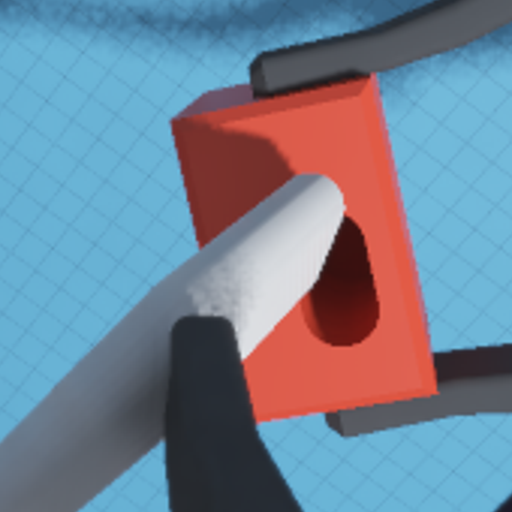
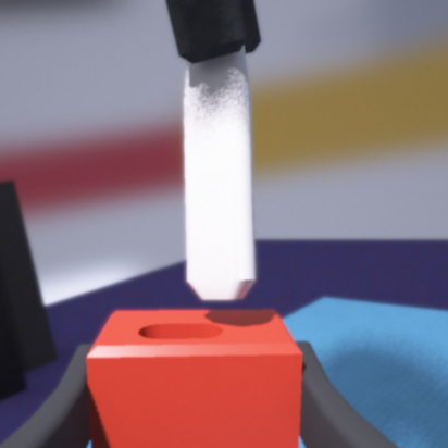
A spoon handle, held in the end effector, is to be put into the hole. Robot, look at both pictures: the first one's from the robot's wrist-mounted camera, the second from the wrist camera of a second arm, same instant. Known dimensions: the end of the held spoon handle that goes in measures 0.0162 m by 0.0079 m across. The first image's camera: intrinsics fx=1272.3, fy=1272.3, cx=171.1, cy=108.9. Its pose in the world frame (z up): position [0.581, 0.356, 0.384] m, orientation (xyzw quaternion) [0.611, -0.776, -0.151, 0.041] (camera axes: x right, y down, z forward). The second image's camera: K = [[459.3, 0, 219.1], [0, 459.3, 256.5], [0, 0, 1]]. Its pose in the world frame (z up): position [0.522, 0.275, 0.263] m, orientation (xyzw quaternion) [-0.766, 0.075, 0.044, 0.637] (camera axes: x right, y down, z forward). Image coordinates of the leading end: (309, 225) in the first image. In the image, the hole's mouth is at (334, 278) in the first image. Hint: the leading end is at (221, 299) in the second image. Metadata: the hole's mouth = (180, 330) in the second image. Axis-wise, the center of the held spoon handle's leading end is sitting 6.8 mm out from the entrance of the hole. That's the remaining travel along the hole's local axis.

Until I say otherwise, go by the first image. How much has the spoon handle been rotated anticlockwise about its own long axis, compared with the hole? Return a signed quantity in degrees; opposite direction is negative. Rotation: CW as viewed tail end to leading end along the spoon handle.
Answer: -35
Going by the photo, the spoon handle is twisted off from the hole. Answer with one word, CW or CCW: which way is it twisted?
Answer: CW
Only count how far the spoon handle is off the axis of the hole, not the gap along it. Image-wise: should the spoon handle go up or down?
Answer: Down
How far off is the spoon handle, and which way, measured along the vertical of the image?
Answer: 8.5 mm toward the top
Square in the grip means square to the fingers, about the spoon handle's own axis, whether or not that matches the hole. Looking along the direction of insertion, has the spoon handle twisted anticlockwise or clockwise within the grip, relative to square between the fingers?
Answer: clockwise
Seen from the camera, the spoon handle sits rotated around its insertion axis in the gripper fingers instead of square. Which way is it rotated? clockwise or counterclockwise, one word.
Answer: clockwise
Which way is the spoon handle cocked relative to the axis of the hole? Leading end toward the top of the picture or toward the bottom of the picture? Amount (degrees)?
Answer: 4 degrees up
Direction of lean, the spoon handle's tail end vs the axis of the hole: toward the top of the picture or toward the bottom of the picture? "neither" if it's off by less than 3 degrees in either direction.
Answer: down
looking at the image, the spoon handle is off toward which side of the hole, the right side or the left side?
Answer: the left side
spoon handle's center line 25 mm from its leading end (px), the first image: (241, 288)
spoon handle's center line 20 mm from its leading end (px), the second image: (219, 208)
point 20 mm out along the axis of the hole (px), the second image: (179, 239)
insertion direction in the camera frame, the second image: [-0.01, 0.98, 0.18]
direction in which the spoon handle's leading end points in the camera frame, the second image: [0.03, 1.00, -0.07]
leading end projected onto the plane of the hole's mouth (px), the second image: (221, 329)
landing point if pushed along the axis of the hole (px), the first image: (312, 214)
